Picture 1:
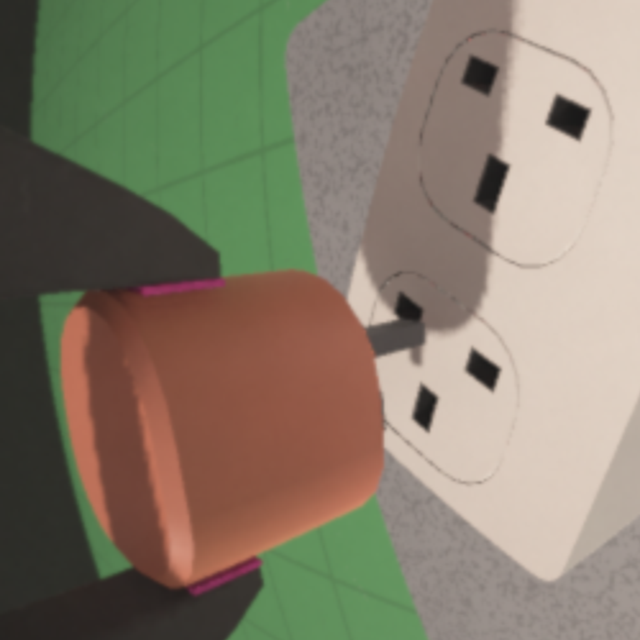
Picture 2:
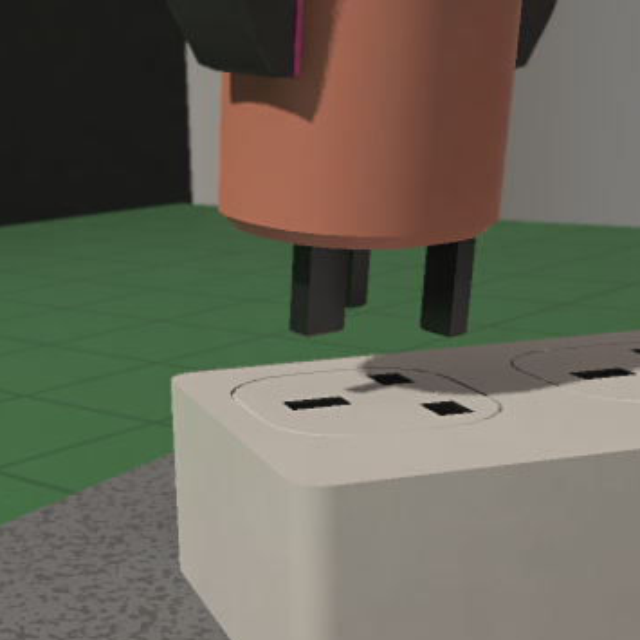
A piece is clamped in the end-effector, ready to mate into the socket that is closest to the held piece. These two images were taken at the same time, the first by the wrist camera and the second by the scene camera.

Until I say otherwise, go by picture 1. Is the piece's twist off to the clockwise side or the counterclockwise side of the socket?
counterclockwise

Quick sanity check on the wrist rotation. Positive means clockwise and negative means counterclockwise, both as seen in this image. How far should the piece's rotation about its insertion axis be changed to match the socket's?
24°

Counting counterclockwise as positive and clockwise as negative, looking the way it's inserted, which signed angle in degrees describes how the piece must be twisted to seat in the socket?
-24°

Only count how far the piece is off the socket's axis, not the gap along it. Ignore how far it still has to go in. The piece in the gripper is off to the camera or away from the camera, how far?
Away from the camera, 4 mm.

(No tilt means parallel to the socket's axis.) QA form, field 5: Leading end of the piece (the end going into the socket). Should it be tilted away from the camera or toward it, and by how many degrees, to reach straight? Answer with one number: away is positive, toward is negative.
-5°

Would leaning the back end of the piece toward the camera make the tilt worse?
Yes

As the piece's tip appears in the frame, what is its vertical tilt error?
Tip tilted up

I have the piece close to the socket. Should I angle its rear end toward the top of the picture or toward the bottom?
Top

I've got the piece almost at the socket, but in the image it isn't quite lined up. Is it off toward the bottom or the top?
top

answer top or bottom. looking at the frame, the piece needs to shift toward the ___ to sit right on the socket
bottom

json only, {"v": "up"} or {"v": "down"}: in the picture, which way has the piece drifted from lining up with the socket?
{"v": "up"}
